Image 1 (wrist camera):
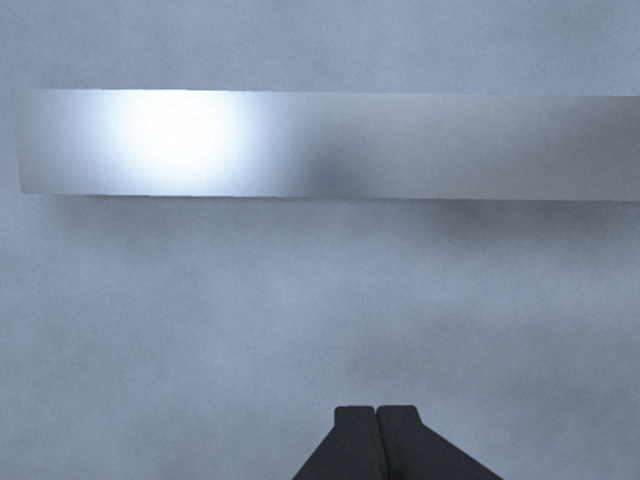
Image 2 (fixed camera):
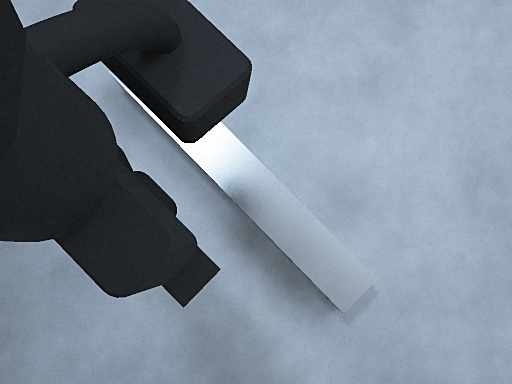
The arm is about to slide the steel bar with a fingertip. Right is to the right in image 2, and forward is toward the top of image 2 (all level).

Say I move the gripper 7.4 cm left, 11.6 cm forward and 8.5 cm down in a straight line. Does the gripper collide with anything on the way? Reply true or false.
false
